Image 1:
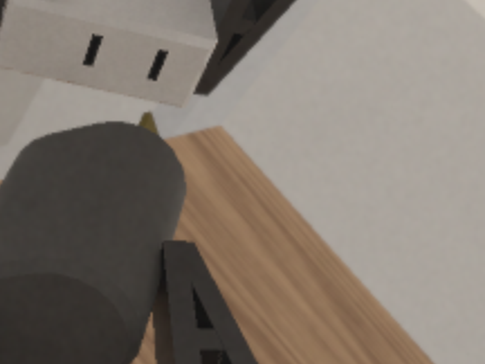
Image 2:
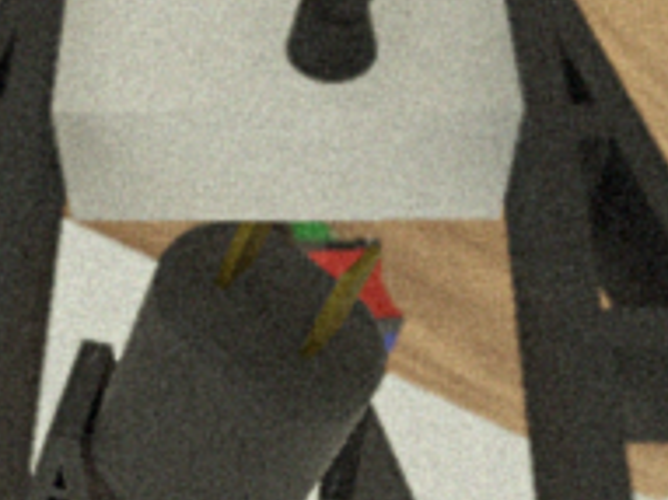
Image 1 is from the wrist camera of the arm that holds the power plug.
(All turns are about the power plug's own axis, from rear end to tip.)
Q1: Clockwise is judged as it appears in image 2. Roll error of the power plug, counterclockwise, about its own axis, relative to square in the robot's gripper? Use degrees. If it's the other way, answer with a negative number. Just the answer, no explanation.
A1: -23
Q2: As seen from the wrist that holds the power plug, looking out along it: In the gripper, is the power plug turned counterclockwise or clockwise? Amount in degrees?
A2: 23° counterclockwise
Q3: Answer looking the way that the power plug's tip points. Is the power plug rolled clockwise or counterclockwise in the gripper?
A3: Counterclockwise
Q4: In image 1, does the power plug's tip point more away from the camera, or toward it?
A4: Away
